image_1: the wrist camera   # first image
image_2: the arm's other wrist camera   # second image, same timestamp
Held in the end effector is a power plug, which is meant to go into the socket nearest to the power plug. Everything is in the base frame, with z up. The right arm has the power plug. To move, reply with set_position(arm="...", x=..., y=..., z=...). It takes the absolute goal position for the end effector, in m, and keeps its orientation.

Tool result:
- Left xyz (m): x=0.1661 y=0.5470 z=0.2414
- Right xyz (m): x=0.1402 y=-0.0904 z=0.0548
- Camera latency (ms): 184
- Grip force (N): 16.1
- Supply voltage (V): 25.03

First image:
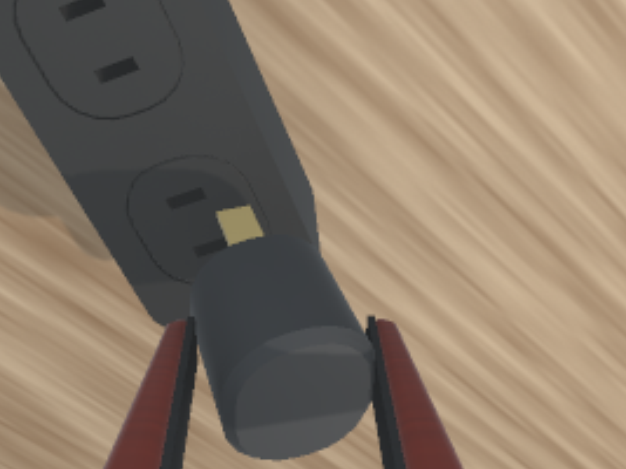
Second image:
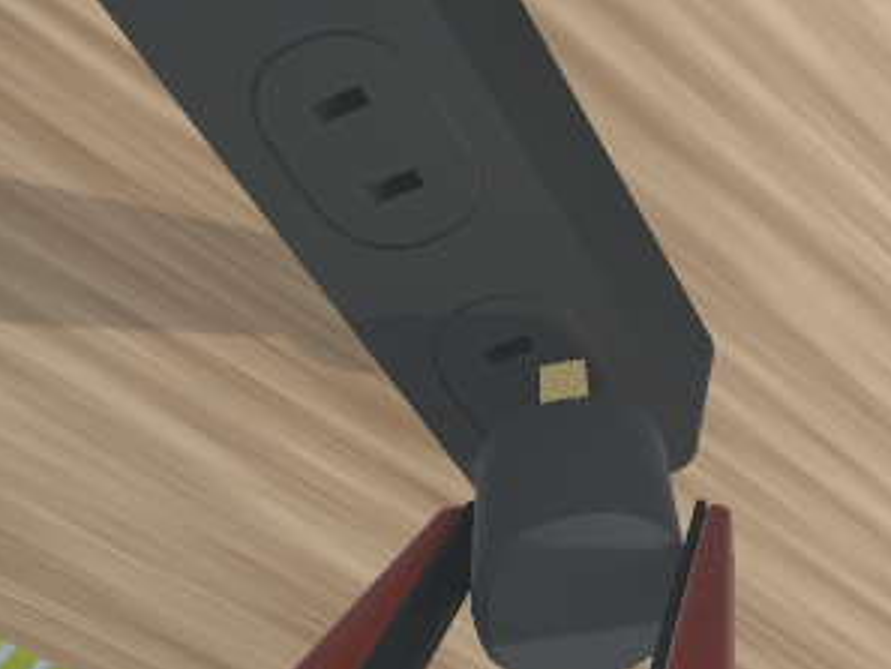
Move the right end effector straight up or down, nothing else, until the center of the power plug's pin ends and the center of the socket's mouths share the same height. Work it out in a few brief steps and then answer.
Now at x=0.1402 y=-0.0904 z=0.0548
Move by x=0.0000 y=0.0000 z=-0.0045
x: 0.1402 + 0.0000 = 0.1402
y: -0.0904 + 0.0000 = -0.0904
z: 0.0548 - 0.0045 = 0.0503
Answer: set_position(arm="right", x=0.1402, y=-0.0904, z=0.0503)
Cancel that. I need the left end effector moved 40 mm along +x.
set_position(arm="left", x=0.2061, y=0.5470, z=0.2414)
